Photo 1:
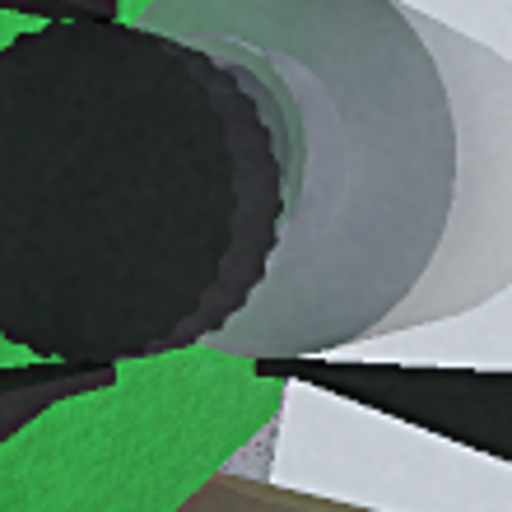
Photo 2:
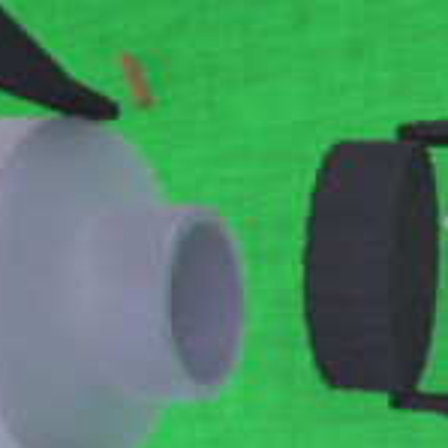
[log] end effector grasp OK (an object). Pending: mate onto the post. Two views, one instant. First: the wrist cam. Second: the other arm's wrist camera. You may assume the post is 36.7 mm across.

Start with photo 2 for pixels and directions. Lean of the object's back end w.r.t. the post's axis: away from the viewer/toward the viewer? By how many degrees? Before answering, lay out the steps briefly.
If it were straight, the object would be seen about 74° from end-on
It's seen about 74° from end-on
Its back end leans 74 - 74 = 0°
Answer: 0 deg

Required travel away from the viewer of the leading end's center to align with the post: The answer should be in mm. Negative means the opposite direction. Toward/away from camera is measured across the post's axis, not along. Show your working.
Photo 2: leading end at x=341, y=267, post at x=208, y=304
Photo 1: leading end at x=135, y=197, post at x=198, y=153
Let g be the gap along the axis, d the offset away from photo 2's camera, and s the offset downward in photo 2
s ≈ -7.0 mm
In photo 2 it looks 22.5 mm out along the axis: 0.9 g + 0.43 d + 0.01 s = 22.5
In photo 1 it looks 7.7 mm out along the axis: 0.46 g + 0.89 d + 0.09 s = 7.7
Solving: g = 27.4 mm, d = -4.8 mm
Answer: 4.8
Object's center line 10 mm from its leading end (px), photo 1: x=93, y=193
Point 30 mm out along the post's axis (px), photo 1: x=91, y=142
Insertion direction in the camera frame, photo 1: [0.26, -0.08, 0.96]
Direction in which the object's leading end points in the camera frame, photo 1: [0.27, -0.06, 0.96]
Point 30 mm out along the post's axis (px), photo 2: x=364, y=308
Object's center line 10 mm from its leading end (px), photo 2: x=398, y=269
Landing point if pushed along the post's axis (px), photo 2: x=197, y=265
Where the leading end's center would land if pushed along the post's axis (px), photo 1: x=226, y=199

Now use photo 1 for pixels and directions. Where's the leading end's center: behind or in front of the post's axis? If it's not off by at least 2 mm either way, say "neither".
In front

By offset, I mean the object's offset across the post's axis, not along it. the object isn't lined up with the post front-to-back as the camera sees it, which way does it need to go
back, away from the camera
